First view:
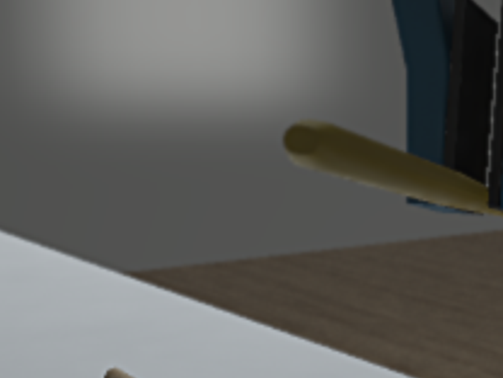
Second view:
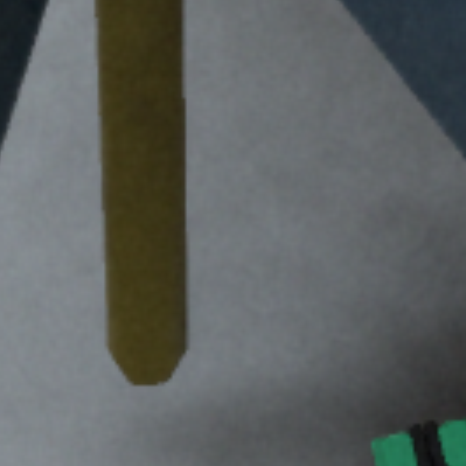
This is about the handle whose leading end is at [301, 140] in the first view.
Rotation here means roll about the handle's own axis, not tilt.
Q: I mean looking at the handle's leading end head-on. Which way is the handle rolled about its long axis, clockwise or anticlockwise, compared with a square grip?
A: clockwise
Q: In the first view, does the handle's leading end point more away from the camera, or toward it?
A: toward
